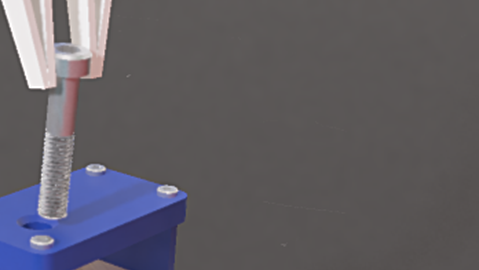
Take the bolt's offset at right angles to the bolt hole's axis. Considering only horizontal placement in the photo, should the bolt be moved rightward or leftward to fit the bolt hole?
It should be moved leftward.
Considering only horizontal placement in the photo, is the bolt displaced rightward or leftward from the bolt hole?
It's displaced rightward.
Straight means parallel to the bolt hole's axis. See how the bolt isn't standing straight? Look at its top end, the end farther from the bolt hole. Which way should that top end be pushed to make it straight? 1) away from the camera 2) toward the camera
1
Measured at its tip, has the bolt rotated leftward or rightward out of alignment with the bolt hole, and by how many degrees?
Leftward, 3°
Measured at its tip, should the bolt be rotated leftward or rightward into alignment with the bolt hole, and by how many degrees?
Rightward, 3°
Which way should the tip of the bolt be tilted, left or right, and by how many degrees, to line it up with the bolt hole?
Right, 3 degrees
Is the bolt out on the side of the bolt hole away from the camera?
No
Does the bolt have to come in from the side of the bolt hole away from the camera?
No
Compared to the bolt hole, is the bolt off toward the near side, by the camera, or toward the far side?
Toward the near side, 3.8 mm.
